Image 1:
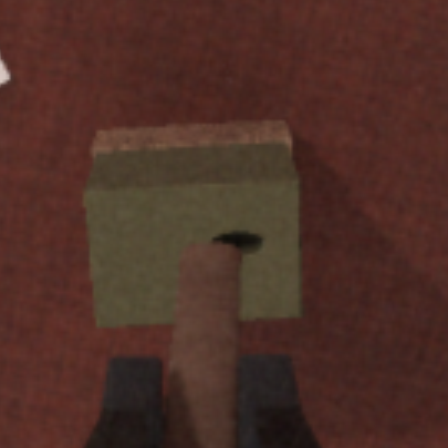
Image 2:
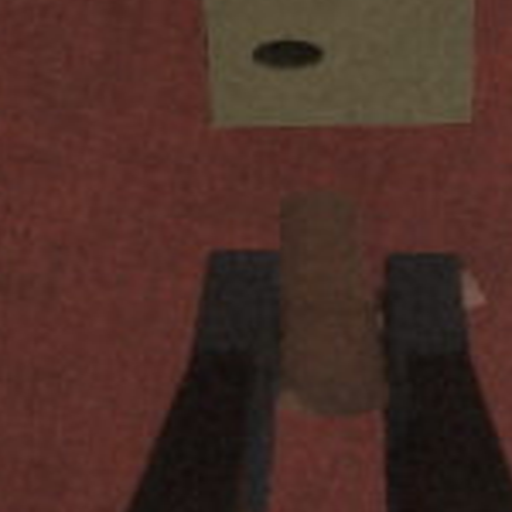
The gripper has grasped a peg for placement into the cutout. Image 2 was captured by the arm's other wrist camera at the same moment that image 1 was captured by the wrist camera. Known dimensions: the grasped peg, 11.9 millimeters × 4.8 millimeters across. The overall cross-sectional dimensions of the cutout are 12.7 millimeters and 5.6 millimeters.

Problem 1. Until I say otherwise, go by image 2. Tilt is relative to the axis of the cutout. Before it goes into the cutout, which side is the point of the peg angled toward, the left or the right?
It's angled toward the left.

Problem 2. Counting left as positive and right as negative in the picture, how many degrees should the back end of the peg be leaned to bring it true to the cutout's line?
2°

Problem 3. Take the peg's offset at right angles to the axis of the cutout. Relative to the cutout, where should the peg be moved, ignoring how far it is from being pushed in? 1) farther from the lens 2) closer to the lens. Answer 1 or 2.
2

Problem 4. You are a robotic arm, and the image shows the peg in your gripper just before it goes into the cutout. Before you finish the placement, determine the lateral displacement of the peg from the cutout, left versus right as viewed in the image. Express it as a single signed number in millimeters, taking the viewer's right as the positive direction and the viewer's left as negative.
+7.1 mm

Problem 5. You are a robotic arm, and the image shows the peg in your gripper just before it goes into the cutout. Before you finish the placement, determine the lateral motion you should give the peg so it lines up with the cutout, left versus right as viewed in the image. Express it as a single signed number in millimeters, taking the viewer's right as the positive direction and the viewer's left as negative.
-7.1 mm

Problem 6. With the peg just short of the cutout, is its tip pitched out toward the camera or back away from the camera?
Back away from the camera

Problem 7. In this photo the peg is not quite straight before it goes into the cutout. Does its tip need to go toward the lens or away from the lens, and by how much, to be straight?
Toward the lens, 11°

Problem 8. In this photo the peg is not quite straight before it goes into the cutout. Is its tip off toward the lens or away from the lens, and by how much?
Away from the lens, 11°
